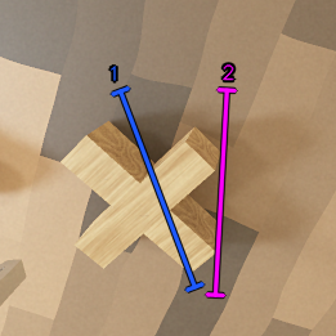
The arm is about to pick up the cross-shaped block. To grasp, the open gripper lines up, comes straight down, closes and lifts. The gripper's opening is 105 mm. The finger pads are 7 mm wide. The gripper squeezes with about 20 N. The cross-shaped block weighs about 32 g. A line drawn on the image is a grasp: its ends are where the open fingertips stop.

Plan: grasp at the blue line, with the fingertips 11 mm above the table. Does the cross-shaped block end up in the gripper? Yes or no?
Yes
